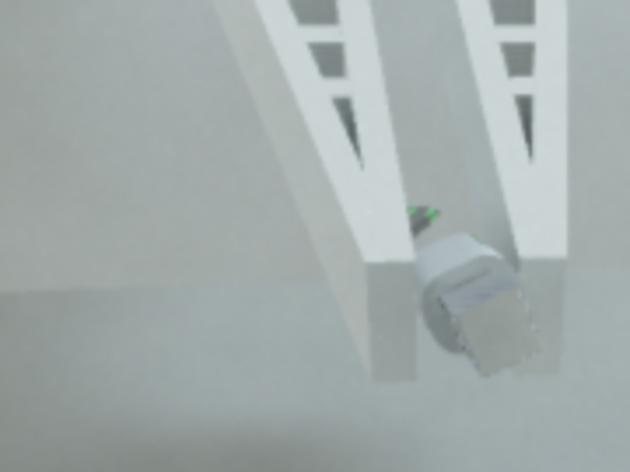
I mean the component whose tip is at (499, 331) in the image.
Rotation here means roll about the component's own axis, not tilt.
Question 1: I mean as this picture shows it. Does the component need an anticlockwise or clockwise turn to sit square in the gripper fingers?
clockwise

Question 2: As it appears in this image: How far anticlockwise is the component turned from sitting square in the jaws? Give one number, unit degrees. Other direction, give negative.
23
